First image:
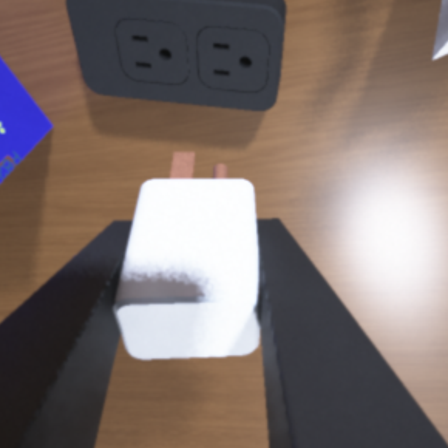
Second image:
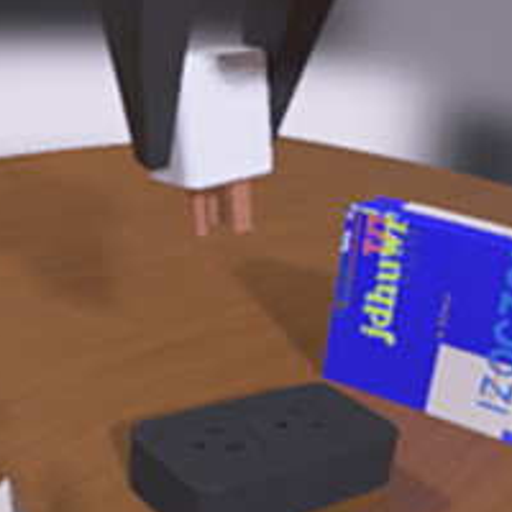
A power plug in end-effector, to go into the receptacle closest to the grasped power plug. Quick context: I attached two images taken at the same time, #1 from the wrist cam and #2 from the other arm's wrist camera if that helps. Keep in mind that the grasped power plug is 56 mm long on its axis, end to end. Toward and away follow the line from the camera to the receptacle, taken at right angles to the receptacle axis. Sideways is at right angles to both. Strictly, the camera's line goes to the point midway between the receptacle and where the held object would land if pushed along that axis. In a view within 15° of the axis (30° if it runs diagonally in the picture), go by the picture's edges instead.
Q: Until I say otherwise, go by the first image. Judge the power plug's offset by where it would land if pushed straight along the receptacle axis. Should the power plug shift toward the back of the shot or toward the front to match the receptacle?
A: Toward the front

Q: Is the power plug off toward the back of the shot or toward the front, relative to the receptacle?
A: Toward the back

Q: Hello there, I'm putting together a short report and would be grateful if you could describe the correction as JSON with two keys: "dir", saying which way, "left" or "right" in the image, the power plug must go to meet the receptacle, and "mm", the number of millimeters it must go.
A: {"dir": "left", "mm": 4}

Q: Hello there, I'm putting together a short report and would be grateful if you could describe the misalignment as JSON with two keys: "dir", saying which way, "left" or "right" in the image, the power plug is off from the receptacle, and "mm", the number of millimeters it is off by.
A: {"dir": "right", "mm": 4}

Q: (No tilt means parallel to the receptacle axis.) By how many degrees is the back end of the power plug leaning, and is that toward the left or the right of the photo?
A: 10°, toward the right.

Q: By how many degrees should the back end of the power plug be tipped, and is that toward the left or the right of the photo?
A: 10°, toward the left.
